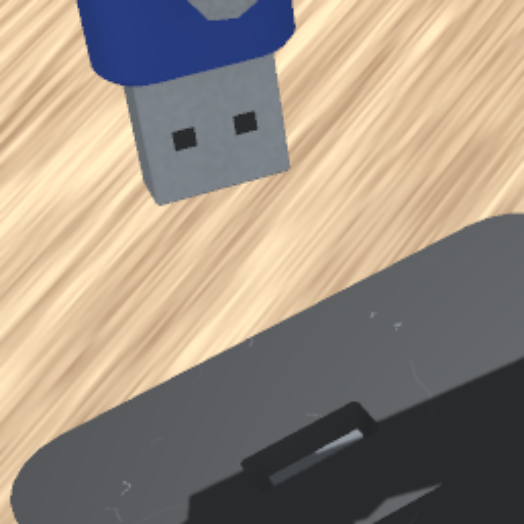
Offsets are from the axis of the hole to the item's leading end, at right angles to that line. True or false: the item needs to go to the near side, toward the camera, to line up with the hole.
True
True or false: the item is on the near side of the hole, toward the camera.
False
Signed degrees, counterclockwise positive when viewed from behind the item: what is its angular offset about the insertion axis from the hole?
-7
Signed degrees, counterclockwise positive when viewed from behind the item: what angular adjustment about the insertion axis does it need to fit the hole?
+7
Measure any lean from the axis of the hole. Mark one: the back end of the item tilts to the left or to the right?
right
